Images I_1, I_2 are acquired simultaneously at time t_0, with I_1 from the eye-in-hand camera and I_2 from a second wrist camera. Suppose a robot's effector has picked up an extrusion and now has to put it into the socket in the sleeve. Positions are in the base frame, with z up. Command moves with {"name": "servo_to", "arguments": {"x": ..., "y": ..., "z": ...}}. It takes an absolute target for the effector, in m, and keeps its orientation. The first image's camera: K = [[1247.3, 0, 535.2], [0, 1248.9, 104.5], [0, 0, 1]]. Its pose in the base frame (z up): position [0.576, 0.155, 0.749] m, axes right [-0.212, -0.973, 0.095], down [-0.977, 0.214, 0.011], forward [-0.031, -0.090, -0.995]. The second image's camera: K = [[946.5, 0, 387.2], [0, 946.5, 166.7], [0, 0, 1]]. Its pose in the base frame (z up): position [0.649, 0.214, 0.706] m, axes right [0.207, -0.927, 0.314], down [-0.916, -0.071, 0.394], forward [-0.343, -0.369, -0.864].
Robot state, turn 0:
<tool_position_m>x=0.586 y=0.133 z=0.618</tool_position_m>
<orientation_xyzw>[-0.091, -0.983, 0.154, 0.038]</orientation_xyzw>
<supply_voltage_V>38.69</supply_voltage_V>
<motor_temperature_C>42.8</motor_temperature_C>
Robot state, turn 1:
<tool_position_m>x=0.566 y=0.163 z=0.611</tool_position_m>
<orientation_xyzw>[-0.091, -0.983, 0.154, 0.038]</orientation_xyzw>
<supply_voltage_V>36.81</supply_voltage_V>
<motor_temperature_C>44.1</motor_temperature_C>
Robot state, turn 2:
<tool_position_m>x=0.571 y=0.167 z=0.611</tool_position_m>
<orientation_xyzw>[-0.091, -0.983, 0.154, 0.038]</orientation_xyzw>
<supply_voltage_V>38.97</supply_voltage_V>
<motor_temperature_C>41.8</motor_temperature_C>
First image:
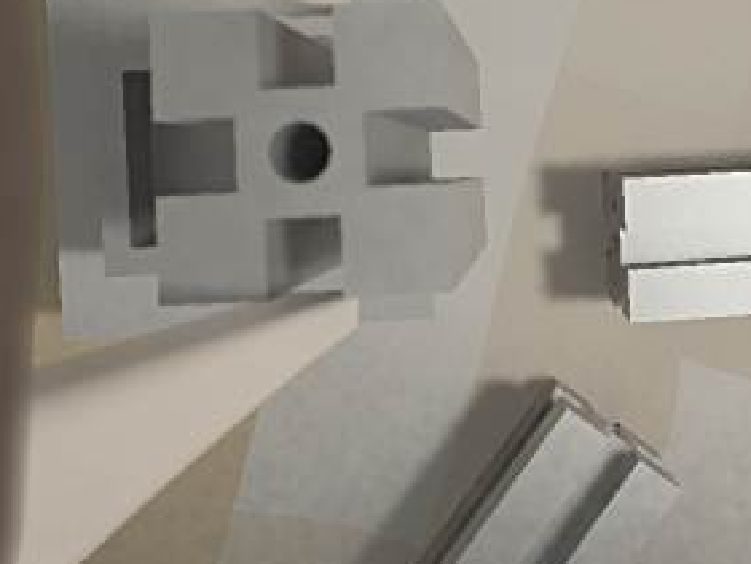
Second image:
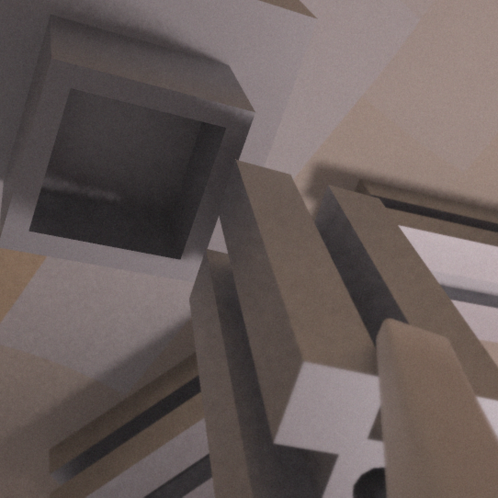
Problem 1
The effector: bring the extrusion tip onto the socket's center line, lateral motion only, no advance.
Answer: {"name": "servo_to", "arguments": {"x": 0.577, "y": 0.197, "z": 0.611}}
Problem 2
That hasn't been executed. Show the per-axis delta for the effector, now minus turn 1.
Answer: x=0.005 y=0.004 z=0.000
